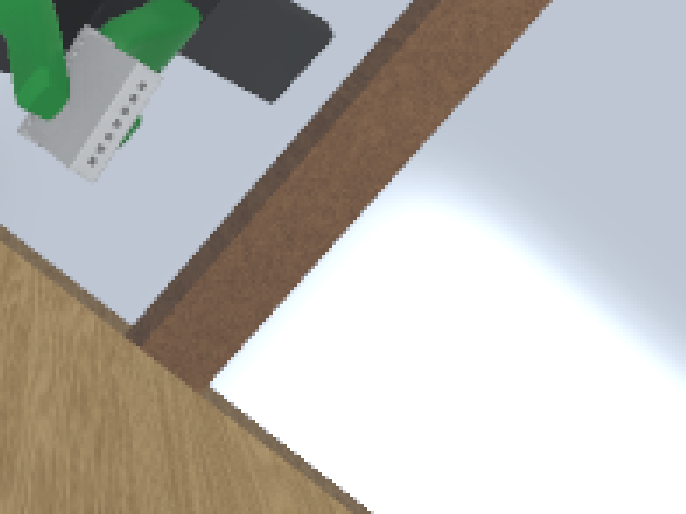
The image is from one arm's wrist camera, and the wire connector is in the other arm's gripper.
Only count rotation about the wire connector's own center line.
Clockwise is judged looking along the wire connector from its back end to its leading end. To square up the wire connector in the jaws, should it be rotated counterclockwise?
No
